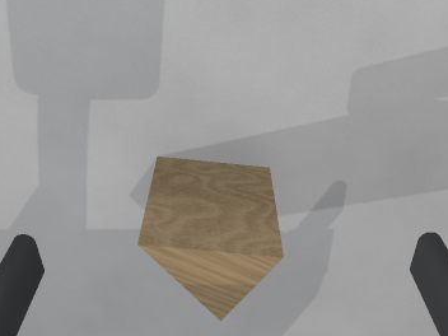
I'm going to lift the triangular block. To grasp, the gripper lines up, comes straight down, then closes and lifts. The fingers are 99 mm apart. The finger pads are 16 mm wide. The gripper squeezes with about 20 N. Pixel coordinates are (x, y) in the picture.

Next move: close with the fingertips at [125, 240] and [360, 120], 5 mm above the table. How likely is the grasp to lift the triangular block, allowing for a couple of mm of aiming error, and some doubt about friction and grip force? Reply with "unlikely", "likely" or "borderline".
likely
